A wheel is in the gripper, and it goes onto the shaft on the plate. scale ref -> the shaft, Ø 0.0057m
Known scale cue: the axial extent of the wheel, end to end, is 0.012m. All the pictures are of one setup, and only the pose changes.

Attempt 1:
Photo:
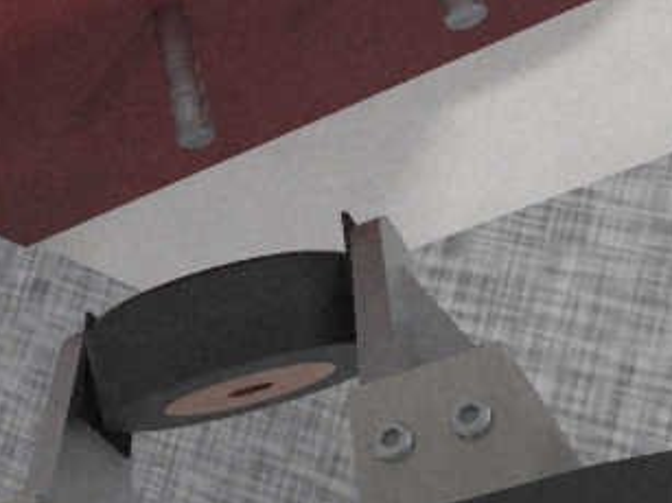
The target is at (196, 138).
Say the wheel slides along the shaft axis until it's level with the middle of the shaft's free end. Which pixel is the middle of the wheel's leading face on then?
(189, 132)
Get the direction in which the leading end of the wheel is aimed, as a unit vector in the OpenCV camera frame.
[-0.23, -0.89, 0.38]
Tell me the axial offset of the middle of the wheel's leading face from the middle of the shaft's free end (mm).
27

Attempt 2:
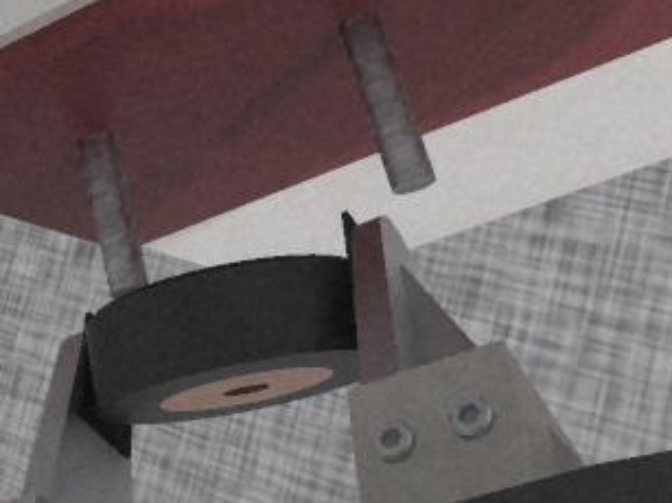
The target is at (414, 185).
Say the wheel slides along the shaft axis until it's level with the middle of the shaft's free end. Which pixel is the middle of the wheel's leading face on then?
(218, 263)
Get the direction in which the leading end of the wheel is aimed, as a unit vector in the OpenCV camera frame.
[-0.17, -0.91, 0.38]
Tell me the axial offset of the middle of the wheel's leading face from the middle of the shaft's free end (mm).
5

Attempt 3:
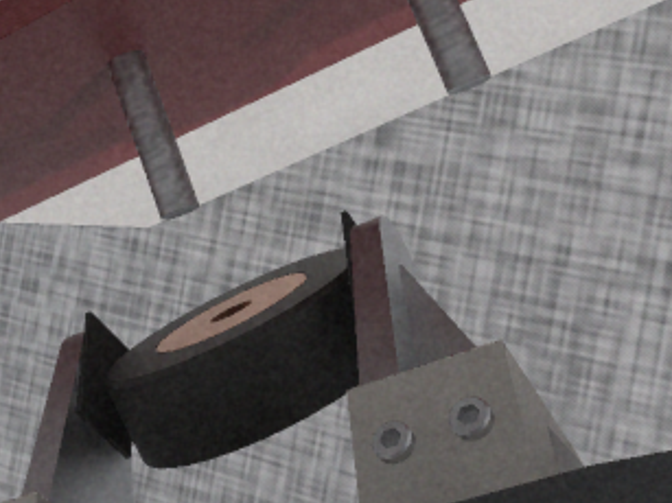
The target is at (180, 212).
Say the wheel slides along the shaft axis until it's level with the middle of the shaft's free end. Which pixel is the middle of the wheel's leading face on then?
(193, 209)
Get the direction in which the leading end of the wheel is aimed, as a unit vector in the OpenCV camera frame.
[-0.45, -0.89, 0.01]
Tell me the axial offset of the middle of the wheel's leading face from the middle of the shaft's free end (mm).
15

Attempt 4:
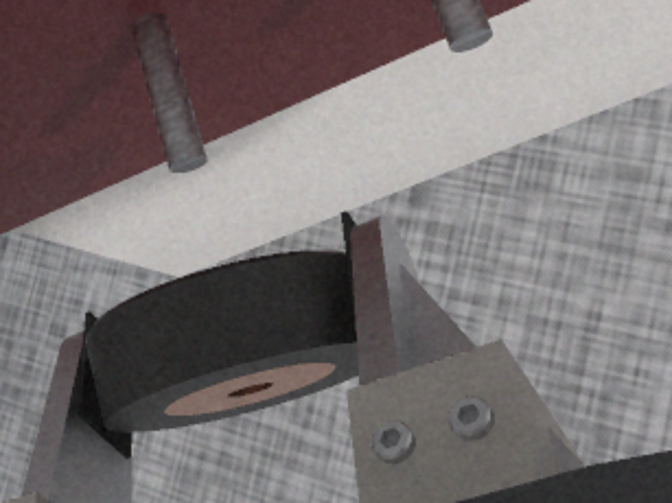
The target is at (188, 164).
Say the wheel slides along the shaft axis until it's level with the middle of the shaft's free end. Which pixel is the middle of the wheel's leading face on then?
(188, 164)
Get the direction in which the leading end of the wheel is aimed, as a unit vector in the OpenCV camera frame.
[-0.23, -0.89, 0.38]
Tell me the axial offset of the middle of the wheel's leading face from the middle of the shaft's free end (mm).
21

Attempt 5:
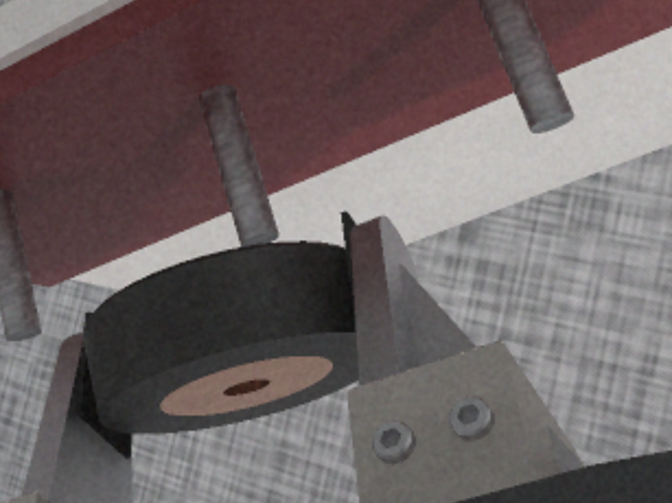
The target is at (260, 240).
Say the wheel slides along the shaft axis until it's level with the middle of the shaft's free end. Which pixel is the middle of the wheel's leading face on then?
(209, 245)
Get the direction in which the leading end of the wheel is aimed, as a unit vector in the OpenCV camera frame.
[-0.21, -0.87, 0.45]
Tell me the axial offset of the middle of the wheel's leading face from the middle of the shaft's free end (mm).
8
